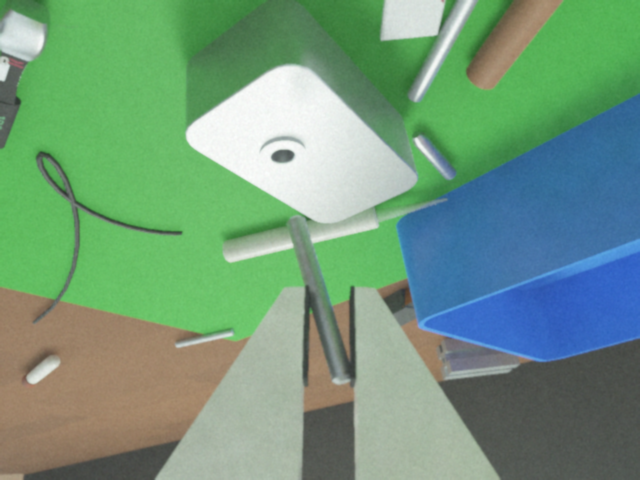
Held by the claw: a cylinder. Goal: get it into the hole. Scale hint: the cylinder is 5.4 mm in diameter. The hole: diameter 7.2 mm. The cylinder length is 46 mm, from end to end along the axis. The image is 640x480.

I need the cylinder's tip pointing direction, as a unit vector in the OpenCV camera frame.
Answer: [-0.27, -0.85, 0.46]
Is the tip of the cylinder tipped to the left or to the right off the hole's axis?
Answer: Left
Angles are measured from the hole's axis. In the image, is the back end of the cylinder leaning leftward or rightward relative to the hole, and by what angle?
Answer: Rightward, 9°
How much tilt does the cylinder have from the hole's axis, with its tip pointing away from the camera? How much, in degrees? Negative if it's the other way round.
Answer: 0
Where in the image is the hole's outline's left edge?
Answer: [271, 157]
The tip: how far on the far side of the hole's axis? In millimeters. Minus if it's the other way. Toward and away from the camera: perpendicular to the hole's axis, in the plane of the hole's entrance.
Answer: 0.1
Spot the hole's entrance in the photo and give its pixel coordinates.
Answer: [283, 156]
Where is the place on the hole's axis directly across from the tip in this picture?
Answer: [290, 219]
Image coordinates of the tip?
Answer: [295, 219]
